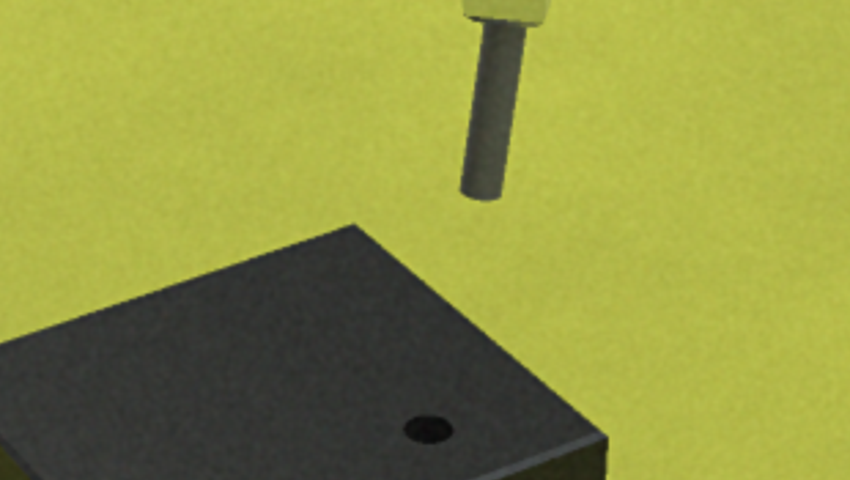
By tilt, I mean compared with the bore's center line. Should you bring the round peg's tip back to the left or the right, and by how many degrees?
The right, 6.2°
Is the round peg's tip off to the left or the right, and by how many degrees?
The left, 6.2°
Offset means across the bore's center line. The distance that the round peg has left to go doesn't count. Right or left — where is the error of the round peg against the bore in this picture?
Right
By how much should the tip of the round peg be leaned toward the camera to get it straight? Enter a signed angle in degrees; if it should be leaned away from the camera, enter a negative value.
-7.3°
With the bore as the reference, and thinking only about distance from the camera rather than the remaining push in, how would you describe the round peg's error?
Further from the camera than the target
